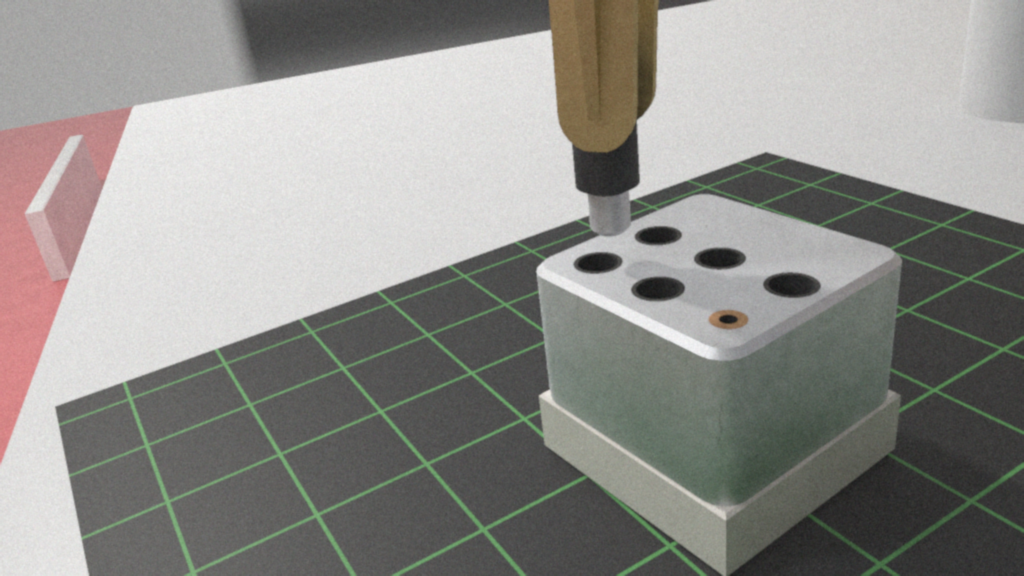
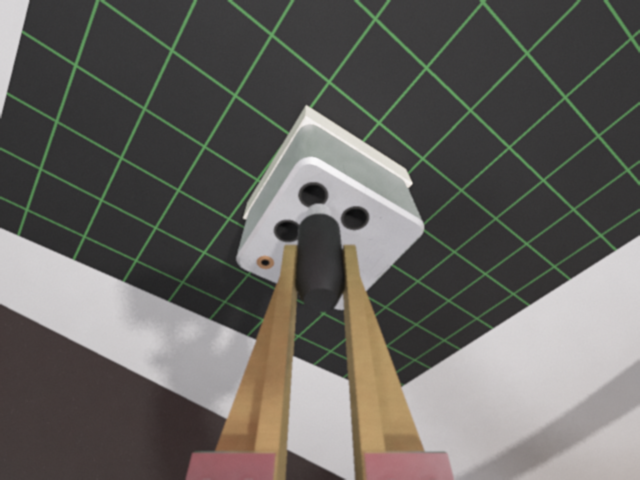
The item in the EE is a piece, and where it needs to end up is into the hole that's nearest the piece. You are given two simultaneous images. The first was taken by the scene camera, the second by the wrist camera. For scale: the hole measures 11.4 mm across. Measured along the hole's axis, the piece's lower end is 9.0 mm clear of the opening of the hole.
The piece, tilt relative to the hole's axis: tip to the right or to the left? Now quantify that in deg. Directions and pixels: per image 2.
0°

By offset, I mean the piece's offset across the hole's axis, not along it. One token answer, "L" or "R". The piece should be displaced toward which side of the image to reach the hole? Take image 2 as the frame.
L

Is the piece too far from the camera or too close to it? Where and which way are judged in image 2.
Too far from the camera, by 4 mm.

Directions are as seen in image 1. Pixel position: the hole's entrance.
(597, 262)

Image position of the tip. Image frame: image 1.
(610, 230)

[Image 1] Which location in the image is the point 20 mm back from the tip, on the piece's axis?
(606, 161)

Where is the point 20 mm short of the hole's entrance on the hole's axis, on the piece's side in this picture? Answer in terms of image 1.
(592, 196)

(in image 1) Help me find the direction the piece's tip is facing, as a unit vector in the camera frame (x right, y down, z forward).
[0.12, 0.88, 0.46]

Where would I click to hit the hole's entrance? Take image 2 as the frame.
(313, 195)

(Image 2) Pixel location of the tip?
(318, 212)

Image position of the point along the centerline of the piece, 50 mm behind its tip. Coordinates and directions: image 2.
(320, 293)

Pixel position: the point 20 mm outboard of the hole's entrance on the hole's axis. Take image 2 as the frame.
(313, 219)

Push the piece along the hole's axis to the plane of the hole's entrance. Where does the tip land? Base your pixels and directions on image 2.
(318, 202)

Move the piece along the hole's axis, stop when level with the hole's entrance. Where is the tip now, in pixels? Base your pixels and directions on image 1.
(612, 259)

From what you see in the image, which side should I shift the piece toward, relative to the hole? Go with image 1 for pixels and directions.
The left

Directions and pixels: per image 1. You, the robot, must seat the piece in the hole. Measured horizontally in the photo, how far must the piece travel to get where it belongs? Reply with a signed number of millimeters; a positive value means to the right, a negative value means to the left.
-4 mm

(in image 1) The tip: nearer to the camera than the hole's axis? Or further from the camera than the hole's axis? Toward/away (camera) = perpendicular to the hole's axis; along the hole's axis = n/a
Further
